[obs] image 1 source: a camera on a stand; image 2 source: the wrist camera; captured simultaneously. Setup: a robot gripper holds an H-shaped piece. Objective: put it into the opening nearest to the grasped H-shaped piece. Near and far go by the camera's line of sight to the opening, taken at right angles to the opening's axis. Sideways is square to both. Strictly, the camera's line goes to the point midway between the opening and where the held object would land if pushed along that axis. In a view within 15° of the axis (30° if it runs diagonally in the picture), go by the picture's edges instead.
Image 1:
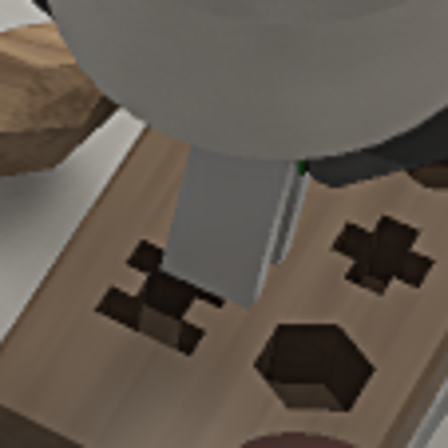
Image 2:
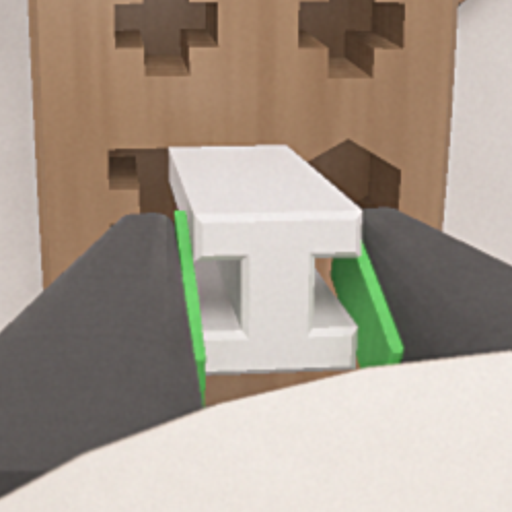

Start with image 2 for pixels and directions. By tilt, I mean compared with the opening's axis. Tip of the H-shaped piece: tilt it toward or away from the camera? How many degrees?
Toward, 6°

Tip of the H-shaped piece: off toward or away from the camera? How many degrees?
Away, 6°

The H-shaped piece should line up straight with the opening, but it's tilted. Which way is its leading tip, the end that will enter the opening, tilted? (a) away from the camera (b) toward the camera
a

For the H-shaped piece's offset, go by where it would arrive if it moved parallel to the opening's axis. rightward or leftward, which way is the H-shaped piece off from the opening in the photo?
rightward

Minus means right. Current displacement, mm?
-8.3 mm

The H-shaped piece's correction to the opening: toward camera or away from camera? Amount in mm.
Away from camera, 1.9 mm.
